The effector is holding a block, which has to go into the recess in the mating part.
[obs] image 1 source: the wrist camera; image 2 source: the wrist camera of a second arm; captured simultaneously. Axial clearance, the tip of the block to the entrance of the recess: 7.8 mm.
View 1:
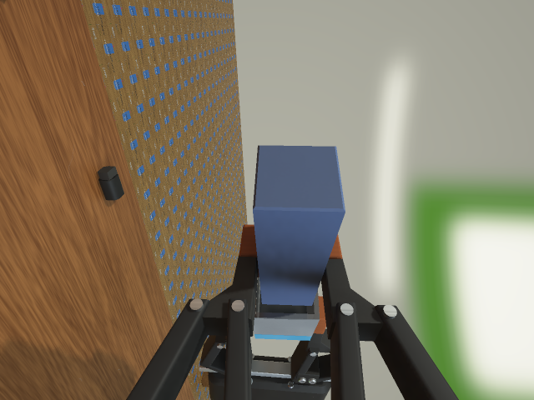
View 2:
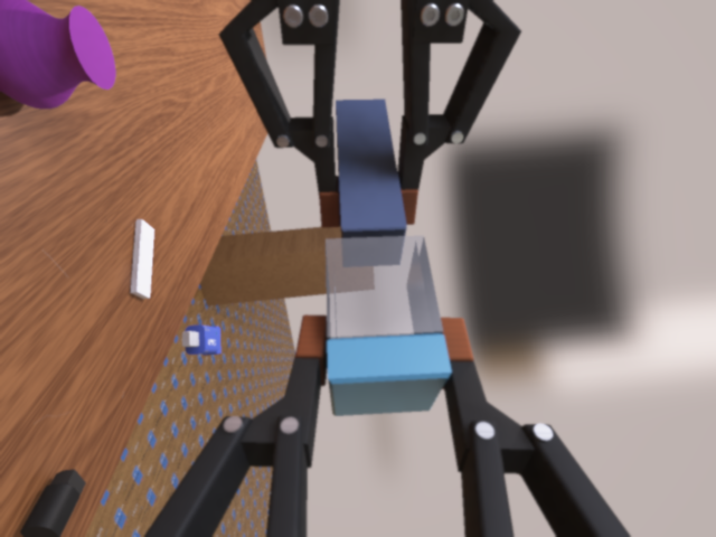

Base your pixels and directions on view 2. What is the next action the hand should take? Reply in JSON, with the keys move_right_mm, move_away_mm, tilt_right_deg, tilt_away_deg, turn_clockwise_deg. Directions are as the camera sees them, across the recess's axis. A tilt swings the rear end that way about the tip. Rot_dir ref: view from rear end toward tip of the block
{"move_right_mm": -0.8, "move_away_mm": 0.9, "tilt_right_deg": 0, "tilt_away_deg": 0, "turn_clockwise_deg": 0}
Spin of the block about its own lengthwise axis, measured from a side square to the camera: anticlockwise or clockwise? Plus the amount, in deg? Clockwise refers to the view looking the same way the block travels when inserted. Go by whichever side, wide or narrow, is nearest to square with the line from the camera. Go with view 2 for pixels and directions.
Anticlockwise, 6°
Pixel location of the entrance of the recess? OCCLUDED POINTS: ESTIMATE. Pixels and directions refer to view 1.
[285, 284]
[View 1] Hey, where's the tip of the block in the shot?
[286, 281]
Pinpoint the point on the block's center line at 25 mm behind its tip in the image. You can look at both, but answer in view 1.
[288, 262]
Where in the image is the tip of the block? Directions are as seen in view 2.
[372, 249]
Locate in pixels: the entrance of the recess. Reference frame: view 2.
[372, 266]
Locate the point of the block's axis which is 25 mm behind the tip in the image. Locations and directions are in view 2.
[368, 205]
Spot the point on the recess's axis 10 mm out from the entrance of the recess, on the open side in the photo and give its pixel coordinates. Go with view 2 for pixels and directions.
[370, 246]
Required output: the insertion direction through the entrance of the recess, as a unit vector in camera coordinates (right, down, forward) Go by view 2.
[0.06, 0.81, -0.58]
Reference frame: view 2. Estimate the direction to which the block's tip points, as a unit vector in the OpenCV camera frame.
[0.06, 0.82, -0.57]
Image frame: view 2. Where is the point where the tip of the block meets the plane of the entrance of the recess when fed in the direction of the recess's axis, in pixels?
[374, 264]
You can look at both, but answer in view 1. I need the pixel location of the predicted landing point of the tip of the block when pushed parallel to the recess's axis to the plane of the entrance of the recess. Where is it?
[286, 286]
